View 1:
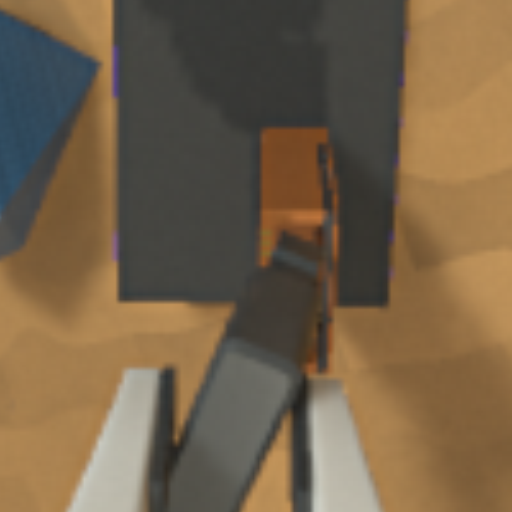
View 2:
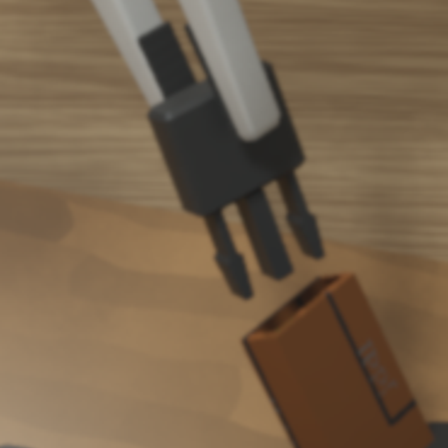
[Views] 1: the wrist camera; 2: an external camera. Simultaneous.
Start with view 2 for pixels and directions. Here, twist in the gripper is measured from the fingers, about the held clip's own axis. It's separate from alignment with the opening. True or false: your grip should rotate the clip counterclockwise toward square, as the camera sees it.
True

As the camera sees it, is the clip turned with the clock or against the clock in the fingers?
with

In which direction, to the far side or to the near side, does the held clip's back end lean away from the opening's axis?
near side

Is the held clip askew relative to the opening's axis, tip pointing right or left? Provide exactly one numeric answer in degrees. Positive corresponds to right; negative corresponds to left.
-5

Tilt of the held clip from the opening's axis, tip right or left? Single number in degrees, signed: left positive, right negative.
5

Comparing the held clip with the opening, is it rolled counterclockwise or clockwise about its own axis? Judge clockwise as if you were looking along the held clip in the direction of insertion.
clockwise

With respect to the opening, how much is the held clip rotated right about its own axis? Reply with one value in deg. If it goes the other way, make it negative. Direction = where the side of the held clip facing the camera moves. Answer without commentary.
-20

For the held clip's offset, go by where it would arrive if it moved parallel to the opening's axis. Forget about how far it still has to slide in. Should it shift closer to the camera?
No

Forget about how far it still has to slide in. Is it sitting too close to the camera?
Yes
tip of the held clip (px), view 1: (278,298)
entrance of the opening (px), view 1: (297,294)
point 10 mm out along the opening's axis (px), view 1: (298,326)
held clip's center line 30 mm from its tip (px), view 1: (237,407)
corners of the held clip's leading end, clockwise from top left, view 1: (281,229), (326,248), (274,364), (231,346)
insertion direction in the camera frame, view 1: [0.02, -0.43, 0.90]
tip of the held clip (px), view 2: (278,274)
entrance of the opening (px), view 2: (296,304)
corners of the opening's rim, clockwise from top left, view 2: (250,334), (317,278), (342,275), (274,331)
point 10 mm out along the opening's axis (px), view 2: (274,258)
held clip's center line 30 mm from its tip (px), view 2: (225,131)
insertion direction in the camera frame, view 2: [0.42, 0.87, 0.25]
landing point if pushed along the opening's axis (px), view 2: (296,311)
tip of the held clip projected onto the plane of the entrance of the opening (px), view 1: (277,274)

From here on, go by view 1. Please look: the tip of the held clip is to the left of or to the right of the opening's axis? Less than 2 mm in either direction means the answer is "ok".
left
